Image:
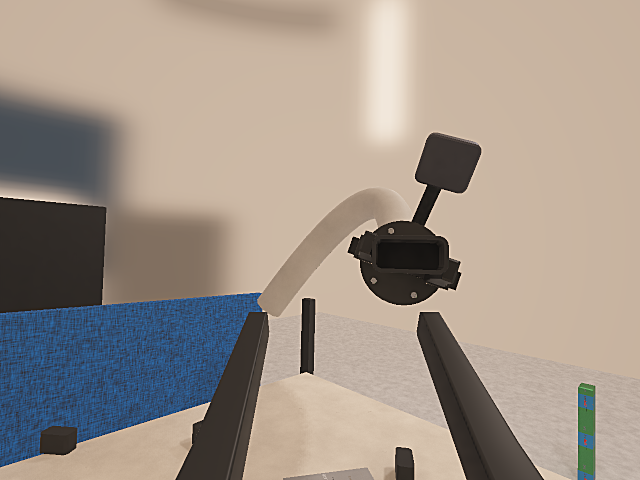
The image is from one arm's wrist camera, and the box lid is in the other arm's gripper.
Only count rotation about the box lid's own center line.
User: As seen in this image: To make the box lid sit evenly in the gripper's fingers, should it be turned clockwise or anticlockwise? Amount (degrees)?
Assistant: clockwise, 18 deg

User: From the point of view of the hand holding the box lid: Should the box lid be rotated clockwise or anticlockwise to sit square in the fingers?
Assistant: anticlockwise

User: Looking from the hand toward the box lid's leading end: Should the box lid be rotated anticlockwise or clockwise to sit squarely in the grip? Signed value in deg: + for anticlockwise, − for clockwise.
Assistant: 18

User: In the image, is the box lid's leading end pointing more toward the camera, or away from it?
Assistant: toward

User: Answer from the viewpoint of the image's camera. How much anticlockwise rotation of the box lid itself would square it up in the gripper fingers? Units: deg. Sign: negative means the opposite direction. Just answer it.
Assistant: -18
